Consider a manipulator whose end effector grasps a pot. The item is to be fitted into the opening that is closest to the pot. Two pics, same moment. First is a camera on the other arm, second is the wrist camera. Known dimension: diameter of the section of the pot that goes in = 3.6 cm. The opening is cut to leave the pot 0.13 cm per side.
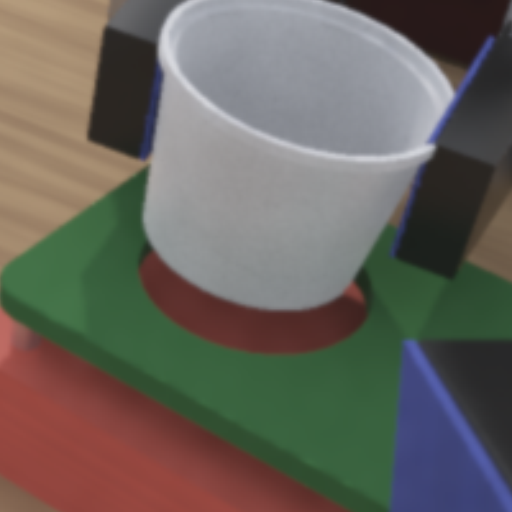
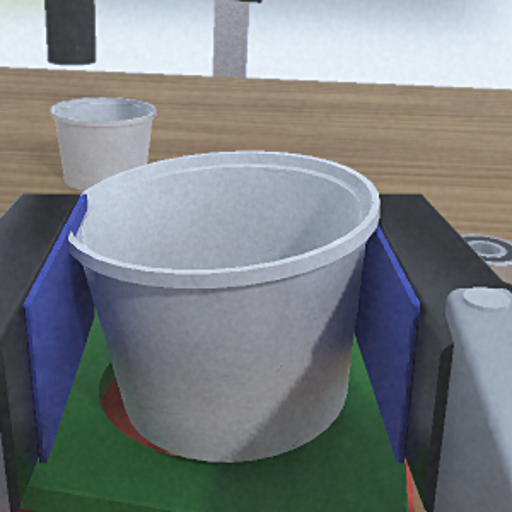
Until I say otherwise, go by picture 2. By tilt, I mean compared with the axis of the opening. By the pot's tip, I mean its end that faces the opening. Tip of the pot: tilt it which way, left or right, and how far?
6.2° to the left

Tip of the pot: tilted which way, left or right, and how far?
6.2° to the right

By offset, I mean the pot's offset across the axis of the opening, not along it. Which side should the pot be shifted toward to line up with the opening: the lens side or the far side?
the far side

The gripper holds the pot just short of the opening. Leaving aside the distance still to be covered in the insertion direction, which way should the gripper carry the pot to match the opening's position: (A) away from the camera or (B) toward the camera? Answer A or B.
A

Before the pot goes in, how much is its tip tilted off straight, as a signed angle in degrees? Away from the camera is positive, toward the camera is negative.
+1.9°

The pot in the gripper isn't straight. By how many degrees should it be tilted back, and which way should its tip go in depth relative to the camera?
1.9°, tip toward the camera

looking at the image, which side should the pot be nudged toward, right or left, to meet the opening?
left

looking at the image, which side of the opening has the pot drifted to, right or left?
right

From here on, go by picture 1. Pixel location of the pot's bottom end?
(250, 237)

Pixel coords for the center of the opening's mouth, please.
(255, 276)

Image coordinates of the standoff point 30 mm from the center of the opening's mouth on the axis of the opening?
(289, 119)

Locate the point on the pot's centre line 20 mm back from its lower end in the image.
(285, 137)

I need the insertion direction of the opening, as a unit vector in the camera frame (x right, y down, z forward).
[-0.09, 0.75, 0.66]

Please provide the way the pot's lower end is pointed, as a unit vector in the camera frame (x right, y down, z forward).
[-0.20, 0.72, 0.66]

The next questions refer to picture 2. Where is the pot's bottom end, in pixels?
(235, 385)

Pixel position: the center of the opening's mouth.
(212, 384)

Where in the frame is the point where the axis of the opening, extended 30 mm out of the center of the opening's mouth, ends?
(218, 221)

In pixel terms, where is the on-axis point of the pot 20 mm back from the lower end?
(226, 276)

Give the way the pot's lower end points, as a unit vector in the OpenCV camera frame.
[0.08, 0.92, 0.38]

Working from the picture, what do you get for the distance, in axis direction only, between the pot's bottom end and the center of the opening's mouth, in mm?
3.4

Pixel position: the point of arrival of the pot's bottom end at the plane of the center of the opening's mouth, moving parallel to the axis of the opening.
(234, 403)

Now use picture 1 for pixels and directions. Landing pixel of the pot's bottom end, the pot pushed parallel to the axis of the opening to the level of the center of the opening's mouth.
(246, 253)
